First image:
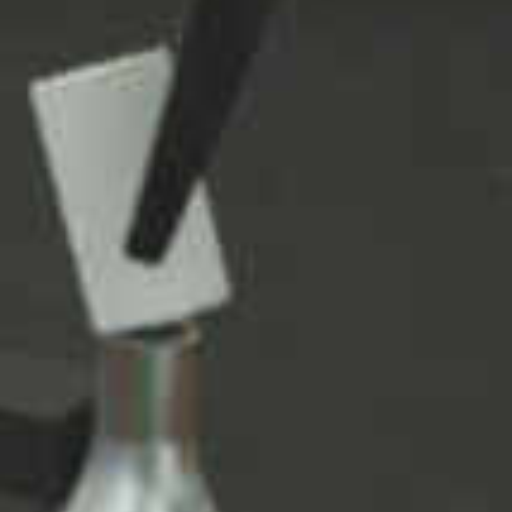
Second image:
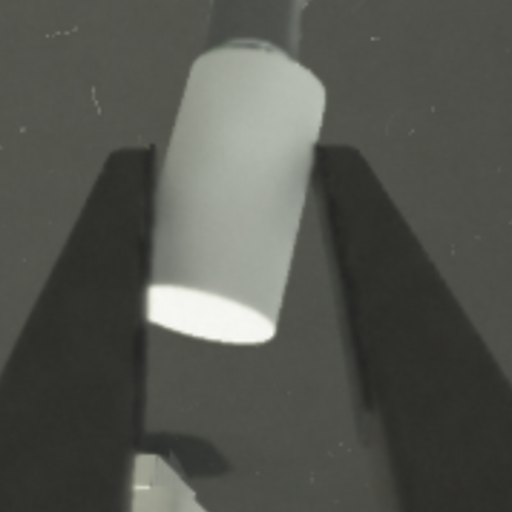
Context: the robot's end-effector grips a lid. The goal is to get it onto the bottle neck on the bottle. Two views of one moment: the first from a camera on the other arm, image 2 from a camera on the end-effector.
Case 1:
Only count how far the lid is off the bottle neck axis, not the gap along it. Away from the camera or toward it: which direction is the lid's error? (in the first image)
Toward the camera.
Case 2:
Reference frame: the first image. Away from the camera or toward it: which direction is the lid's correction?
Away from the camera.
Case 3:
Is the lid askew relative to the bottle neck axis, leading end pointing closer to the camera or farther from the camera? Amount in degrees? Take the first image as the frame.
Closer, 9°
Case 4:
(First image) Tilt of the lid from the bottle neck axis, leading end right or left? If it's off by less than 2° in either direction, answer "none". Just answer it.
Right
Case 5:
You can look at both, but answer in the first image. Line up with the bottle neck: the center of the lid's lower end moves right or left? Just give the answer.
Left
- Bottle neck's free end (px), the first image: (148,328)
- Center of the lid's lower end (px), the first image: (162,312)
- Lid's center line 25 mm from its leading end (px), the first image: (105,90)
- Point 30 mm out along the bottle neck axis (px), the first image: (159,59)
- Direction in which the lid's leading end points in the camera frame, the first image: [0.26, 0.95, 0.17]
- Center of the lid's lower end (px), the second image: (258,84)
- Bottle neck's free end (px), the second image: (248,78)
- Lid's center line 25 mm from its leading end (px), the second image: (205,293)
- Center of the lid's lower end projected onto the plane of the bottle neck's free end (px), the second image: (260,69)
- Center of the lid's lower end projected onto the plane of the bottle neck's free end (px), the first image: (161,333)
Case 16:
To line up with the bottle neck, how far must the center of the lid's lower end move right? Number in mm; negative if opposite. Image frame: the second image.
-1.3
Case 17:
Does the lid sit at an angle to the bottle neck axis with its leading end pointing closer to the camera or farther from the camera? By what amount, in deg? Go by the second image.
Closer, 18°
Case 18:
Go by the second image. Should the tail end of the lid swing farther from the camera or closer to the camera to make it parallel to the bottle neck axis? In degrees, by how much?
Closer, 18°
